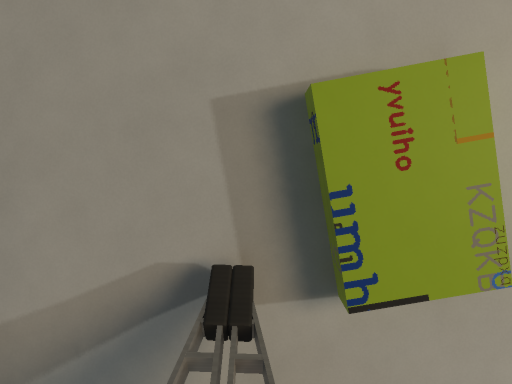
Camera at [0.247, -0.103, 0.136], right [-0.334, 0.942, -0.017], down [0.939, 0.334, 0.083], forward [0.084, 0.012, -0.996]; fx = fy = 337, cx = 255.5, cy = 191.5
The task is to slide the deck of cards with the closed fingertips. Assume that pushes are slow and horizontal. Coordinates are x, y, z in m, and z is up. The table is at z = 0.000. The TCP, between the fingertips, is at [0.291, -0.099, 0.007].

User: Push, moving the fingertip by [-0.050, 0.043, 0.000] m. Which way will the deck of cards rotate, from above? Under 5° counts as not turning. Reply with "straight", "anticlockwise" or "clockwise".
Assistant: straight

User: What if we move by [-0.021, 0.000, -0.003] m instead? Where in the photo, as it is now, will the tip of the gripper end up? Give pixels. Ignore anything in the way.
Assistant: [251, 222]

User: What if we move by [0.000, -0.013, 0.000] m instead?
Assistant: [202, 262]
